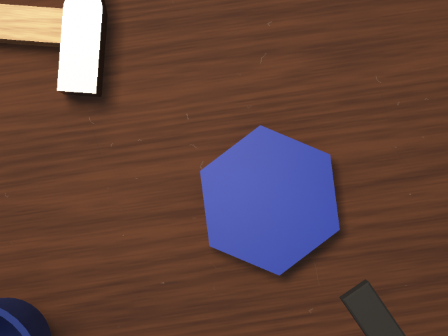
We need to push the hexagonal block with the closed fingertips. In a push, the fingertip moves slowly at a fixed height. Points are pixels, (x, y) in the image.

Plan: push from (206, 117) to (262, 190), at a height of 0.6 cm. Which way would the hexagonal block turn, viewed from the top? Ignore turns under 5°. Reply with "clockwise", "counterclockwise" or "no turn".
no turn
